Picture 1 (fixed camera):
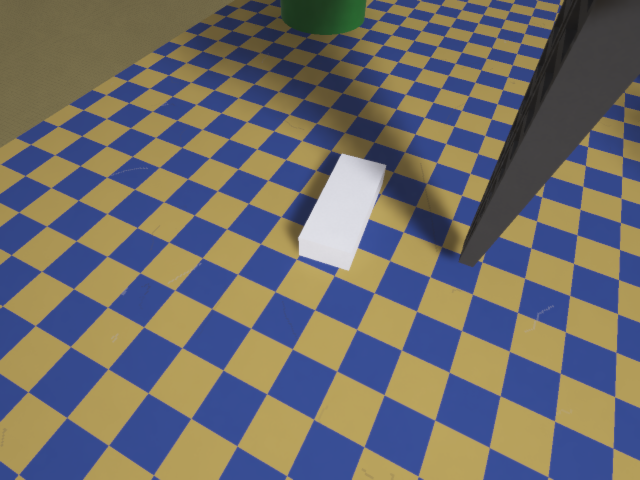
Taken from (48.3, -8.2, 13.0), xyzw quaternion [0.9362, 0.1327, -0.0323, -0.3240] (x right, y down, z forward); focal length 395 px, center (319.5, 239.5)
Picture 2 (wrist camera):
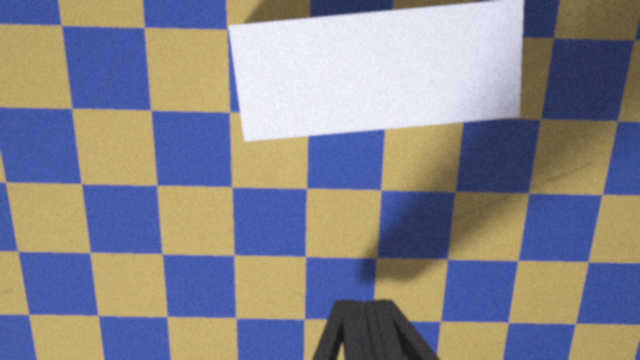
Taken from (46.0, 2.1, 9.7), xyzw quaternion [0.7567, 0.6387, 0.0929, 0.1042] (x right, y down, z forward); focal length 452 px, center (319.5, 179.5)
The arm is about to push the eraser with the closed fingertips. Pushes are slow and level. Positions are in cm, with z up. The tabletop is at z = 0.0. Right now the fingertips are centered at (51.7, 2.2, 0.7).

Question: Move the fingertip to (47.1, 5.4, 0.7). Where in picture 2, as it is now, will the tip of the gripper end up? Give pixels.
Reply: (492, 82)

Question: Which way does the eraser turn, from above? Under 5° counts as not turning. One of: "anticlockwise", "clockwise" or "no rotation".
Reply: anticlockwise

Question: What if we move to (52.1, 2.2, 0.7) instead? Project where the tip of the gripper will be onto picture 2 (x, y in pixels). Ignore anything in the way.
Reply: (365, 323)
